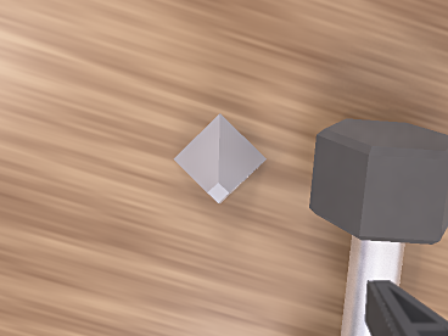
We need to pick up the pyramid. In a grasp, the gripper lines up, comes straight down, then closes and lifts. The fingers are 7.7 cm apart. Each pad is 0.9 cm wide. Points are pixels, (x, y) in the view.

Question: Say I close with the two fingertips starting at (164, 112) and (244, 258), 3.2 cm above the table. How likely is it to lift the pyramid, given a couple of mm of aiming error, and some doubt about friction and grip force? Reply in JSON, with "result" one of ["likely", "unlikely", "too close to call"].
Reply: {"result": "too close to call"}
